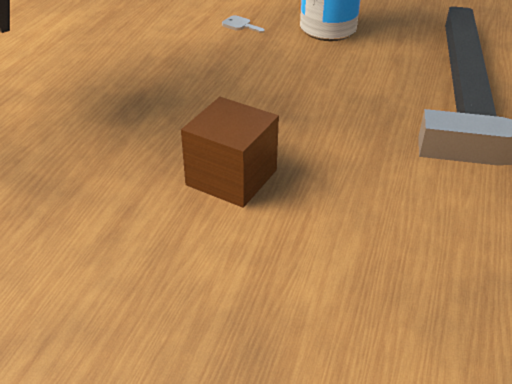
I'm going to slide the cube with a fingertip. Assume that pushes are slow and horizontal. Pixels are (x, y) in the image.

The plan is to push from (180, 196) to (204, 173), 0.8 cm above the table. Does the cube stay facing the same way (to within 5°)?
No
